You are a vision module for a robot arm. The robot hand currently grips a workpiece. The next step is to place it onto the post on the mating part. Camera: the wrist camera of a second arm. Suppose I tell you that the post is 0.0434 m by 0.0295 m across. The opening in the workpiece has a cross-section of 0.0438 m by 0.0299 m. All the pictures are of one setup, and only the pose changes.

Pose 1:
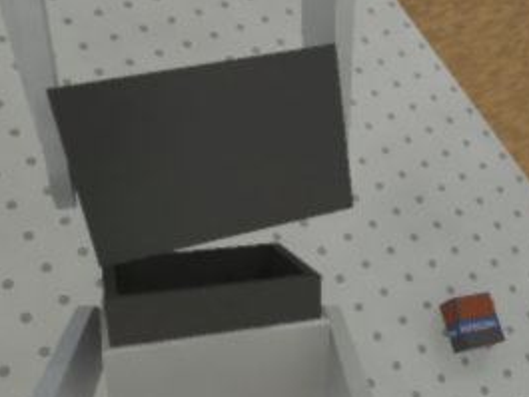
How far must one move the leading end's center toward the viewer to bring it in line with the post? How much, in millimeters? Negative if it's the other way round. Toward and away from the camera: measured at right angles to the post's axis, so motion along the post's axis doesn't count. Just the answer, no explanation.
-0.7

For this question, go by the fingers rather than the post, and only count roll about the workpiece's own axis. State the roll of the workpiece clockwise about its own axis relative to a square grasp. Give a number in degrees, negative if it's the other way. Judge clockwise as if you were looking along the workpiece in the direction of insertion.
0
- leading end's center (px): [215, 221]
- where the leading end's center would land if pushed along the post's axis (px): [217, 266]

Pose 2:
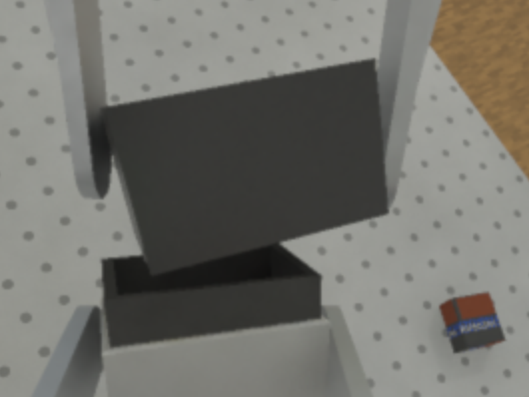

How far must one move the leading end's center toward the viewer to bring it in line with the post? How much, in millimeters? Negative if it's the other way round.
2.3

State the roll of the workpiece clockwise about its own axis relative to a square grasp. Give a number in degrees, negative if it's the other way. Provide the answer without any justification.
-16
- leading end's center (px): [251, 226]
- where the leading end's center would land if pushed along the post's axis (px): [252, 261]

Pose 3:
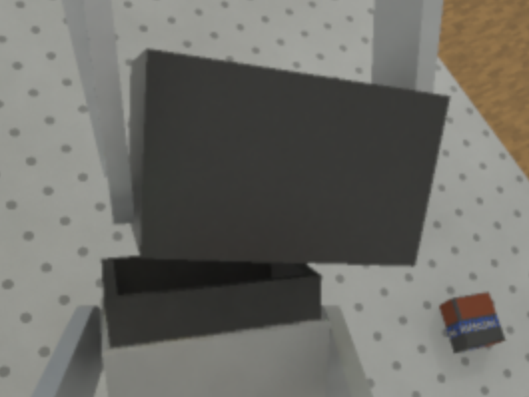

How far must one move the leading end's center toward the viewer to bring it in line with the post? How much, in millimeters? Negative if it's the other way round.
-11.7

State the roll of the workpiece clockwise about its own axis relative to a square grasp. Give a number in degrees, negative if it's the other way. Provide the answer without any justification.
0
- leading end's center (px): [260, 239]
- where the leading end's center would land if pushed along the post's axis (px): [261, 280]

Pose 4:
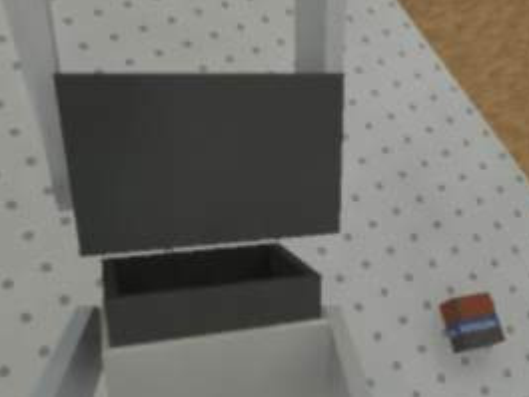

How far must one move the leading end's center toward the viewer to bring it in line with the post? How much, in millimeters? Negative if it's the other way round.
0.0

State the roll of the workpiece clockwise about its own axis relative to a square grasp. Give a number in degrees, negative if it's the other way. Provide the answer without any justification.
0
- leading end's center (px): [202, 225]
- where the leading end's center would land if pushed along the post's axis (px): [205, 266]

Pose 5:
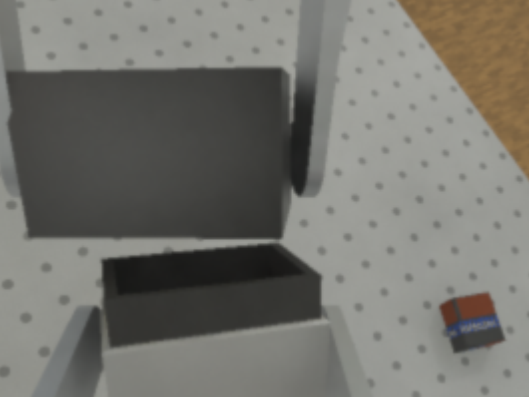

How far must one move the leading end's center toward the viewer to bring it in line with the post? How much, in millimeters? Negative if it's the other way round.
3.7

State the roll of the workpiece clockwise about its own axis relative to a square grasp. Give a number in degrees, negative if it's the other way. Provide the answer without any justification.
16
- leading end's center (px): [176, 219]
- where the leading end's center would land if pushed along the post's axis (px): [179, 263]

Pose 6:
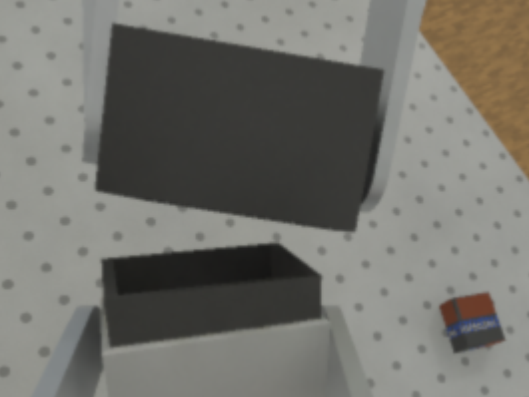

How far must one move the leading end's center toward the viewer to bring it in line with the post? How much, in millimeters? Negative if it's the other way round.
1.6

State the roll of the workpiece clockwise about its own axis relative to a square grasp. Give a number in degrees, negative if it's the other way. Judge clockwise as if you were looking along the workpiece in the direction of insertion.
18
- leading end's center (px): [232, 214]
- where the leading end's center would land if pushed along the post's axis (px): [234, 263]

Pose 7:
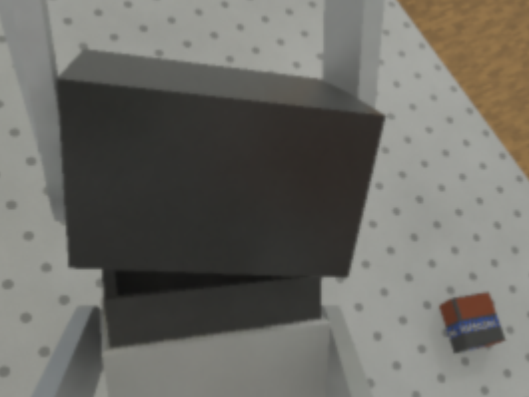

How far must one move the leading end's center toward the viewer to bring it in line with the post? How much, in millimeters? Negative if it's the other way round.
-7.5

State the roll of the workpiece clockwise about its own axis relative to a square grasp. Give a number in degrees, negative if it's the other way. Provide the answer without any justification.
7
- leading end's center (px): [208, 234]
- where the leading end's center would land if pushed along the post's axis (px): [211, 276]
